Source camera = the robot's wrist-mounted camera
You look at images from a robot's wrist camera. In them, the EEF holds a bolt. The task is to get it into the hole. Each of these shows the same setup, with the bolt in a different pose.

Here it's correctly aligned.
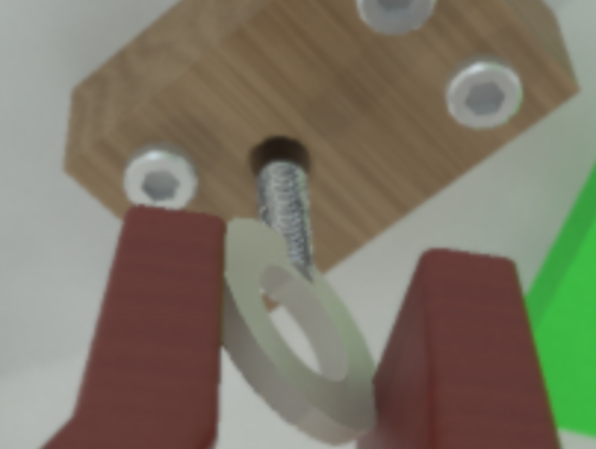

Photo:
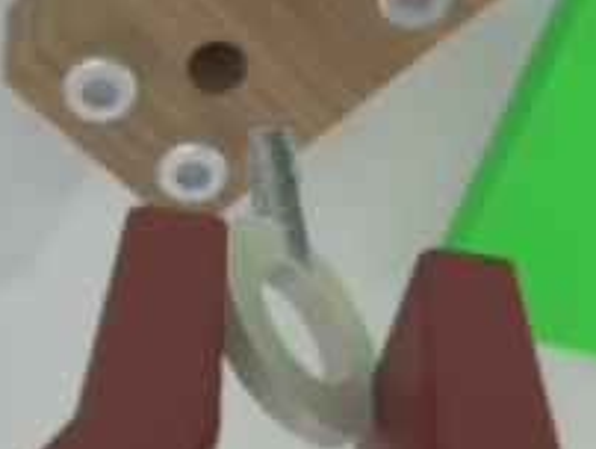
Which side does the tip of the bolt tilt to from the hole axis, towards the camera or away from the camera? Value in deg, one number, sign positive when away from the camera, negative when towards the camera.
-11
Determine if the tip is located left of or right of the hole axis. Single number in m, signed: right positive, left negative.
0.0033
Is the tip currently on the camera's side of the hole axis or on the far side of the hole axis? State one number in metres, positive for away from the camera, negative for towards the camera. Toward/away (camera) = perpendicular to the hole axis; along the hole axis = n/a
0.0011
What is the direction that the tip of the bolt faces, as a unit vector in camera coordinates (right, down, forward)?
[-0.10, -0.77, 0.63]

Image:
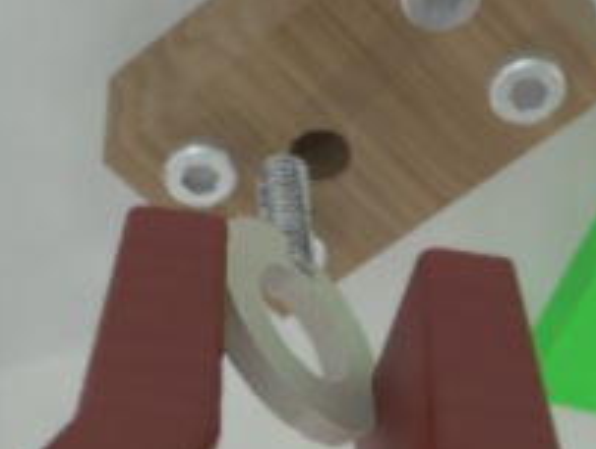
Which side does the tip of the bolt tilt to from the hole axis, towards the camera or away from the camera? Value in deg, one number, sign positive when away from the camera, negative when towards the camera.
0
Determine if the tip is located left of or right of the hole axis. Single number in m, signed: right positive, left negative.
-0.0031
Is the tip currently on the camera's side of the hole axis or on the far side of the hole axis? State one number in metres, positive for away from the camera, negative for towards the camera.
-0.0003
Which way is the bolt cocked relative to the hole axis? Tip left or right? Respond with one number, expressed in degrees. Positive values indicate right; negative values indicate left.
0
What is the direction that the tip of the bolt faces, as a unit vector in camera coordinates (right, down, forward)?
[-0.04, -0.66, 0.75]

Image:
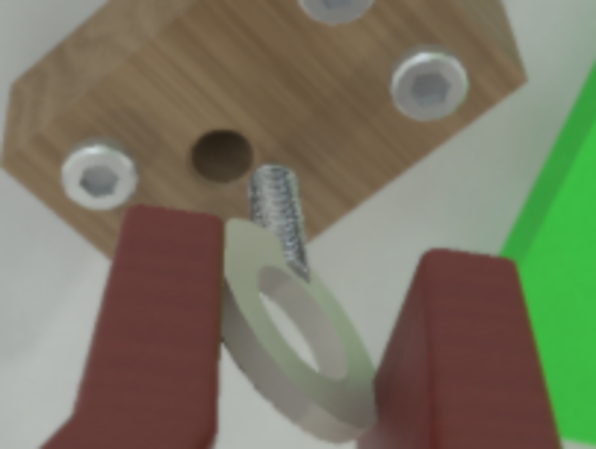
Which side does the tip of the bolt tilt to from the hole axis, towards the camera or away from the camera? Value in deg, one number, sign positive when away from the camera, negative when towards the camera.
0
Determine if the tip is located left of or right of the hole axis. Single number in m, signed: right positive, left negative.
0.0037
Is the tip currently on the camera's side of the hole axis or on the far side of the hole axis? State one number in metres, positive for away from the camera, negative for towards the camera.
0.0024
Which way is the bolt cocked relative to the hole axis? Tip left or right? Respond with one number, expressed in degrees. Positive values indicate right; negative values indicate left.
-1
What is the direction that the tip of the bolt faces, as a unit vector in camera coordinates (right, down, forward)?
[-0.07, -0.63, 0.78]
